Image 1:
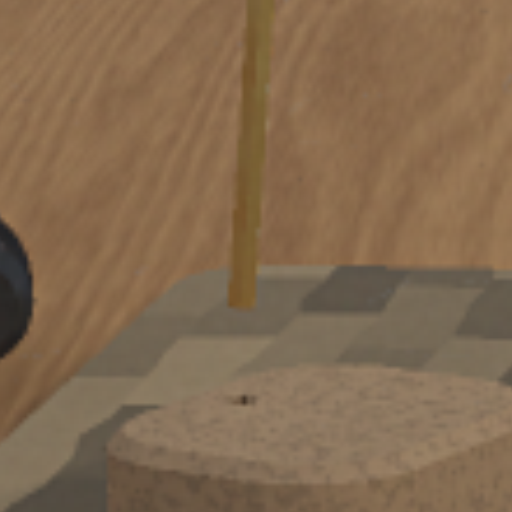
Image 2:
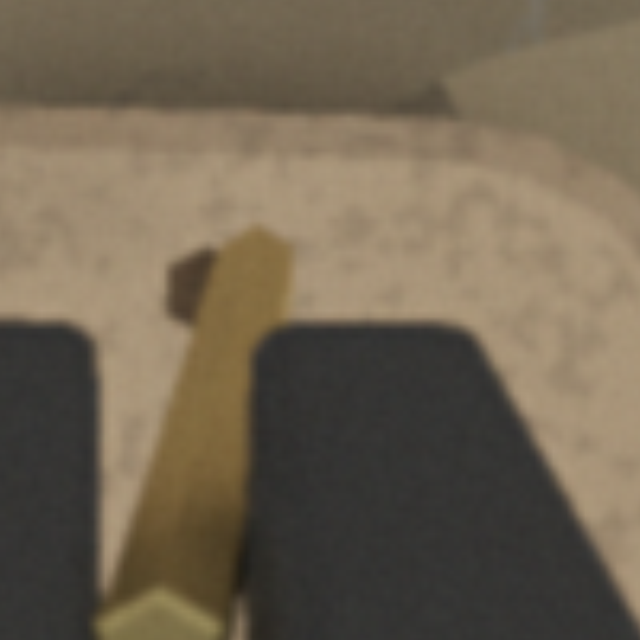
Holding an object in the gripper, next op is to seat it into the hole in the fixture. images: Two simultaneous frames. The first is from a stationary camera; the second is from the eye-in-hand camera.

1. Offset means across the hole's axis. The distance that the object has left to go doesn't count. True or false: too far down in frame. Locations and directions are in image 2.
False
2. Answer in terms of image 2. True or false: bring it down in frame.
True
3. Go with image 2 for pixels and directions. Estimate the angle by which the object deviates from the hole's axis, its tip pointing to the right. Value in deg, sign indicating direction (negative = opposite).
-1
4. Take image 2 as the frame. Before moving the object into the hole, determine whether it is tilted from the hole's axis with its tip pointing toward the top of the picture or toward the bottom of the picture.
Up
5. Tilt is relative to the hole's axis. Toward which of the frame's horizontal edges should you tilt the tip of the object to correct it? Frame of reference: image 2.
Toward the bottom edge
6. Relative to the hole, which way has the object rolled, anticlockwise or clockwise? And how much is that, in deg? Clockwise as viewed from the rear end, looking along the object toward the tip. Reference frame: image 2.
1° anticlockwise
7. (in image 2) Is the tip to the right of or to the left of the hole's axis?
Right
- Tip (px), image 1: (241, 306)
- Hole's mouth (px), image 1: (241, 400)
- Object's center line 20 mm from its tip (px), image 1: (253, 113)
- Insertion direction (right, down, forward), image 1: [0.02, 1.00, 0.06]
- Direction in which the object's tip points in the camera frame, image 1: [-0.07, 0.99, 0.09]
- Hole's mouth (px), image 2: (205, 291)
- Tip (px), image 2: (257, 265)
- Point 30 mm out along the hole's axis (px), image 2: (153, 332)
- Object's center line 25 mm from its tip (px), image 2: (232, 367)
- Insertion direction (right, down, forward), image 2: [0.07, 0.14, 0.99]
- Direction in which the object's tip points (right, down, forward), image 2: [0.06, 0.05, 1.00]
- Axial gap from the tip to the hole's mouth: 9 mm
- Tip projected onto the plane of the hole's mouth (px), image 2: (267, 256)
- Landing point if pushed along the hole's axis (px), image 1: (242, 394)
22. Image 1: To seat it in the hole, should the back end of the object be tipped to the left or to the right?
left
